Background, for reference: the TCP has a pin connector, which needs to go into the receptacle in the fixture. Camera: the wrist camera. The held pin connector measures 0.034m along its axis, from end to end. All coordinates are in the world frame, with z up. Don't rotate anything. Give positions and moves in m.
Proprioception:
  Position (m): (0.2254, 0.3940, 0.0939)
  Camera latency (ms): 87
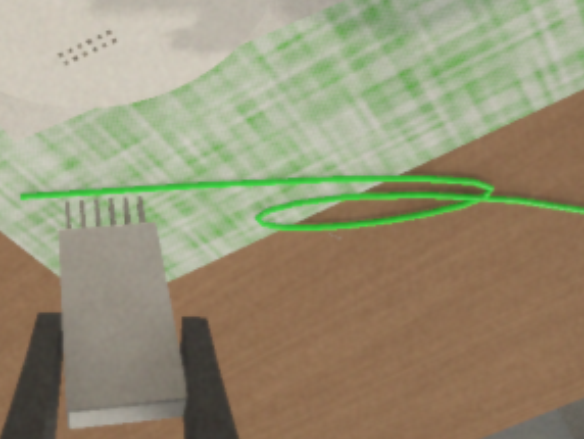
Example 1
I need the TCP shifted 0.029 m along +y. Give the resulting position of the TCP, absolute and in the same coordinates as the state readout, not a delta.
(0.2254, 0.4230, 0.0939)

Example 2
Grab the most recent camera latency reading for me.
87 ms

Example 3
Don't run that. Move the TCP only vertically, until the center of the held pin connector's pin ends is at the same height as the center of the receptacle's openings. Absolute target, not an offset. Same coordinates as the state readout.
(0.2254, 0.3940, 0.0503)
